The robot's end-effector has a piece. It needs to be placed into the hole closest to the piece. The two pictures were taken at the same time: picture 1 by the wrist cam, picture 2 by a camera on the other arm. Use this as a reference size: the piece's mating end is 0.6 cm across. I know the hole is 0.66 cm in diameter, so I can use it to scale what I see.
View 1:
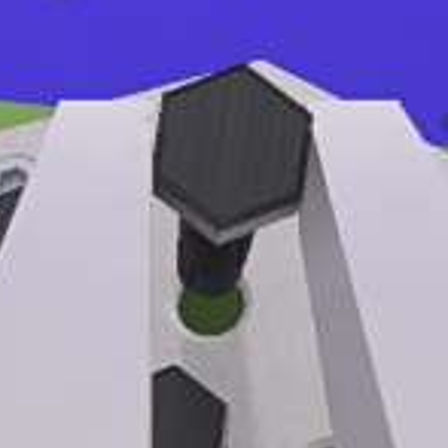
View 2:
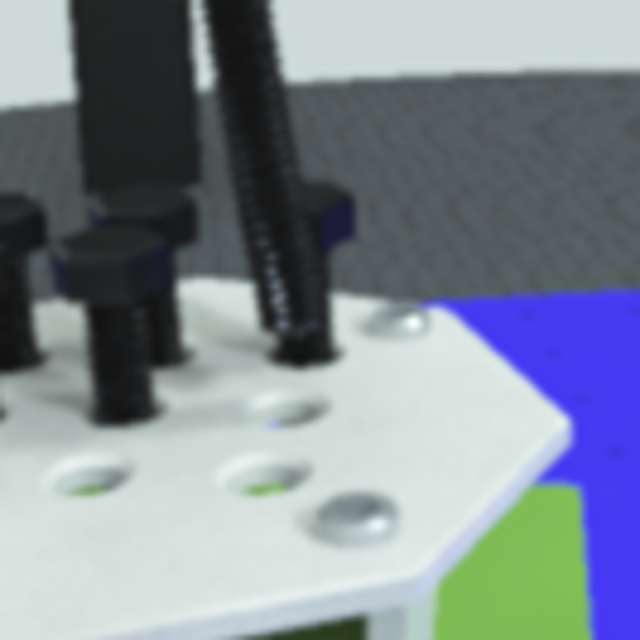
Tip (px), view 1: (209, 266)
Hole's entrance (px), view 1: (209, 300)
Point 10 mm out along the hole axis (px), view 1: (199, 271)
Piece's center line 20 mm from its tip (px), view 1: (218, 221)
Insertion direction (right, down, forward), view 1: [0.12, 0.35, 0.93]
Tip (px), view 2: (292, 321)
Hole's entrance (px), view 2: (287, 408)
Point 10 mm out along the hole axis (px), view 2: (280, 302)
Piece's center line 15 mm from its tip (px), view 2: (263, 162)
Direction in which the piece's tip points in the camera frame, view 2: [0.10, 0.76, 0.65]
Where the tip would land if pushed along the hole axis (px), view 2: (297, 411)
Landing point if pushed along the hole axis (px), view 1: (217, 291)
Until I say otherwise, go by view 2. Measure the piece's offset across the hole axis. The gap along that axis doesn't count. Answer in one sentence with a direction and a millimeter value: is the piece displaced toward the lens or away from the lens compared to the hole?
It is displaced 0.8 mm toward the lens.
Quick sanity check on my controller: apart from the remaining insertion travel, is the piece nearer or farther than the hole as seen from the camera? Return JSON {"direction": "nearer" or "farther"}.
{"direction": "nearer"}
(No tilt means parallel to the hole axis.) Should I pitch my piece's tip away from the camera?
No.
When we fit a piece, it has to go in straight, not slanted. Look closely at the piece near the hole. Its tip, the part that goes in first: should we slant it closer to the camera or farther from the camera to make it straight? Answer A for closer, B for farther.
A
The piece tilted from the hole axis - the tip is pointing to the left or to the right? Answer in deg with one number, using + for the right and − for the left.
+6.5
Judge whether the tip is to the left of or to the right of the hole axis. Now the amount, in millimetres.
0.9 mm right
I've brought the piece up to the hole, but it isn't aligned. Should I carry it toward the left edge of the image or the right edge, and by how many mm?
The left edge, 0.9 mm
